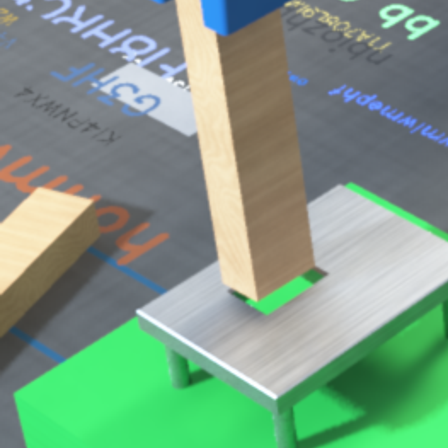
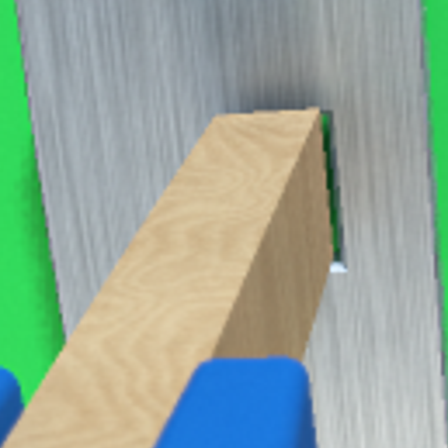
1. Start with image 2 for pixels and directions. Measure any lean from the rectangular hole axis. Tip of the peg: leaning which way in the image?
Left
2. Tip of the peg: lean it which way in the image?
Right
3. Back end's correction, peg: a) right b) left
b
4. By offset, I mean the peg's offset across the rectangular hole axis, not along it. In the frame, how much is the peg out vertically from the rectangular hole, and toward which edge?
2 mm, toward the top edge
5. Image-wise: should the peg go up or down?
Down
